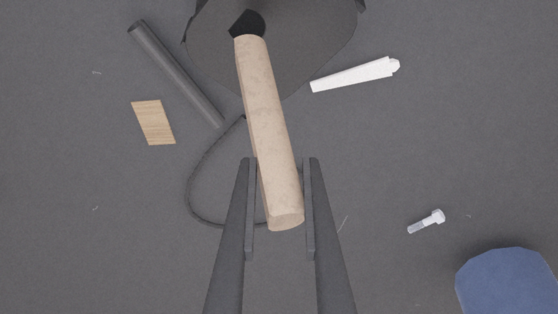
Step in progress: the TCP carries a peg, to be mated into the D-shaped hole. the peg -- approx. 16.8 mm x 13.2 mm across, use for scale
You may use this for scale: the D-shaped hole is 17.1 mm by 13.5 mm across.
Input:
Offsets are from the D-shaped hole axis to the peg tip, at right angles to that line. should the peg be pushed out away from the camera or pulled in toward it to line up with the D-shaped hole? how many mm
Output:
pushed out away from the camera, 2.0 mm
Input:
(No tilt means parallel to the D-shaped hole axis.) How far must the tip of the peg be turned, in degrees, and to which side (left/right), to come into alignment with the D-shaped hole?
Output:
15 degrees, right
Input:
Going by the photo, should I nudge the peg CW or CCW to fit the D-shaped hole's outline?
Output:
Nudge it 39° CW.
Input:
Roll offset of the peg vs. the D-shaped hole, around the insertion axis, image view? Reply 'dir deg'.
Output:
ccw 39
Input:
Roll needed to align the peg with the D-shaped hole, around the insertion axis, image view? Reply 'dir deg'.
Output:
cw 39
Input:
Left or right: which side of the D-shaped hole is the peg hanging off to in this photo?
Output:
right
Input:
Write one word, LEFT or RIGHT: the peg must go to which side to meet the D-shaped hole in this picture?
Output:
LEFT
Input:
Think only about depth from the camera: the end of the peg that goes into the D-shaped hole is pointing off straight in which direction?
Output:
Toward the camera
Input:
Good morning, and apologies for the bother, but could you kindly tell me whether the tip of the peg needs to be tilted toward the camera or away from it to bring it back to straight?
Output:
Away
